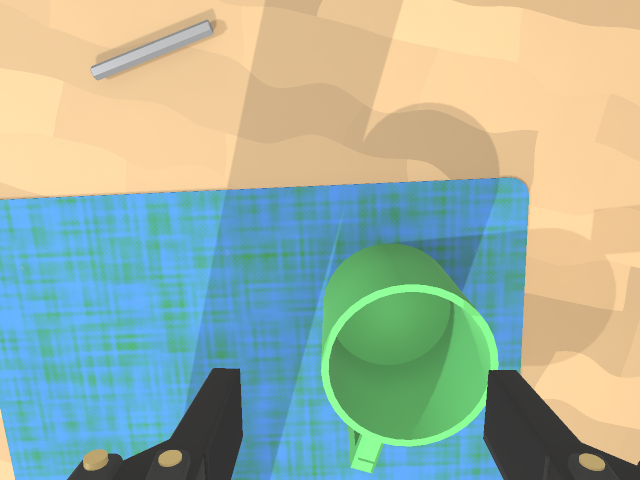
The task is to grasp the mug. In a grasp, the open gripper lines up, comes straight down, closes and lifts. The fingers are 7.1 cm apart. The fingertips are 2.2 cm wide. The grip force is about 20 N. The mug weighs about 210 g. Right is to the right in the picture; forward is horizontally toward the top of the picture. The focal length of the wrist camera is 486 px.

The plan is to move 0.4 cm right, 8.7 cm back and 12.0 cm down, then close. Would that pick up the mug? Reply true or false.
true

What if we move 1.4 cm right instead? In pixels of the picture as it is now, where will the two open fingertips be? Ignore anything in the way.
(289, 403) and (534, 405)

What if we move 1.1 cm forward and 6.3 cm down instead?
(267, 295) and (439, 295)

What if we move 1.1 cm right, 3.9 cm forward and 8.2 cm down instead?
(296, 219) and (459, 219)

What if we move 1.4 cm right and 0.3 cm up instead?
(288, 409) and (538, 410)

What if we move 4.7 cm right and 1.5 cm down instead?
(396, 379) and (620, 381)

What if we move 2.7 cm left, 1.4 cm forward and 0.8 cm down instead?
(156, 347) and (391, 348)

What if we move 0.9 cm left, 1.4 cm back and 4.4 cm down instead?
(238, 374) and (422, 375)
